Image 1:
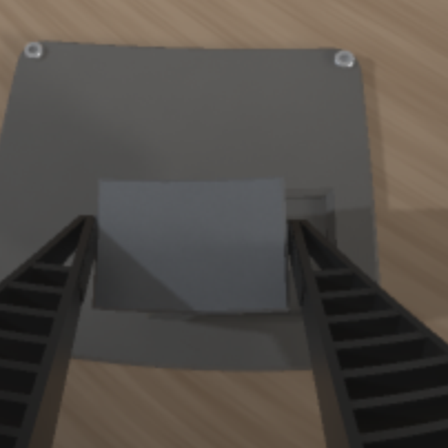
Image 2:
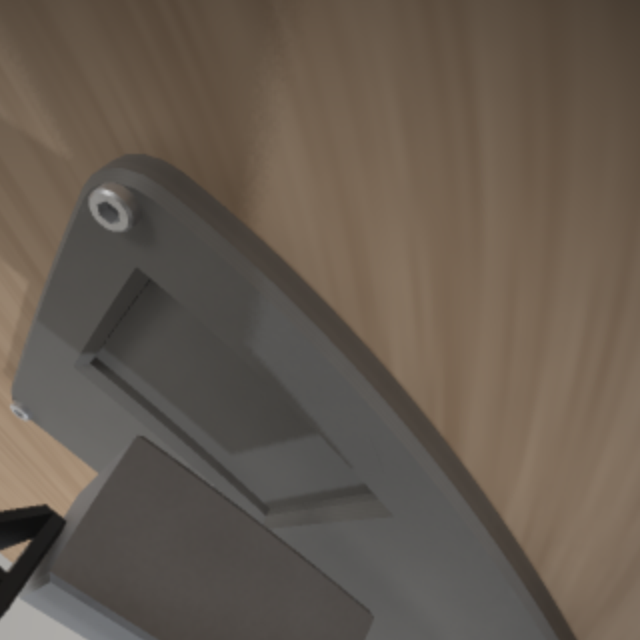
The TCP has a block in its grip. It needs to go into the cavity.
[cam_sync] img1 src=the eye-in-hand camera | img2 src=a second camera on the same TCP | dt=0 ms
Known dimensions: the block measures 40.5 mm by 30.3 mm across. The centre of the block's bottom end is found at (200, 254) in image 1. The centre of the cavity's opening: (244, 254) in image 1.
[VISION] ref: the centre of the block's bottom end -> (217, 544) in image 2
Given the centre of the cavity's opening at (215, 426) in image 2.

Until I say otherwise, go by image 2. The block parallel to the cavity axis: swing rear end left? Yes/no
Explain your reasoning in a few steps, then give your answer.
Leading end at (217, 544)
10 mm back along its center line: (186, 601)
If it were straight, that would be at (179, 598)
The difference has a component of 6.3 px right
At about 6.92 px/mm, that's 6.3 / 6.92 = 0.9 mm
Its rear end leans asin(0.9 / 10) = 5° that way, so its leading end points left
Answer: Yes
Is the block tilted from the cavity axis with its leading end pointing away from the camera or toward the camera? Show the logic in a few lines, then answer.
If it were straight, the block would be seen about 73° from end-on
It's seen about 69° from end-on
Its rear end leans 73 - 69 = 4° toward the camera, so its leading end points away from the camera
Answer: Away
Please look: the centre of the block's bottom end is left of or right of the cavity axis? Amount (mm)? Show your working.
Leading end at (217, 544), cavity at (215, 426)
Gap along the axis ≈ 15.8 mm
Pushed straight in, it lands at (272, 466)
Its miss has a component of 70.2 px right
Scale that way ≈ 6.39 px/mm
Offset = 70.2 / 6.39 = 11.0 mm
Answer: Right, 11.0 mm
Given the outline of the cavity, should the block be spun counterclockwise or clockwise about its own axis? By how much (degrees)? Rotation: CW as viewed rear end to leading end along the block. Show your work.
Across its leading end, its midline runs from (109, 468) to (310, 613)
Matched to the cavity, that would run from (111, 467) to (307, 613)
So it's rolled about 2° counterclockwise
Answer: Clockwise, 2°
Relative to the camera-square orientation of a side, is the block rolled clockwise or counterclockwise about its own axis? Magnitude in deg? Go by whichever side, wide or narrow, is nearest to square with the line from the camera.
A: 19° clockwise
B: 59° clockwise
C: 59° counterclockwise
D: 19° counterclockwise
A
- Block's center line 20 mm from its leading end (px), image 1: (189, 245)
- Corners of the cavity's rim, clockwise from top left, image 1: (163, 193), (327, 194), (331, 313), (153, 312)
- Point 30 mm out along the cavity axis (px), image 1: (246, 229)
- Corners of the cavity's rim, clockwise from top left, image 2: (143, 283), (377, 508), (261, 522), (83, 369)
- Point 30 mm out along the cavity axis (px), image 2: (100, 579)
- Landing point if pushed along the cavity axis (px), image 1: (203, 265)
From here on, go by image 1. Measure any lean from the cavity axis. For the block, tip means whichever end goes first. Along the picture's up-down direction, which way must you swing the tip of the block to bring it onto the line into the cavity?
Downward
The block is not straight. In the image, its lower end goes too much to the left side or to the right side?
right
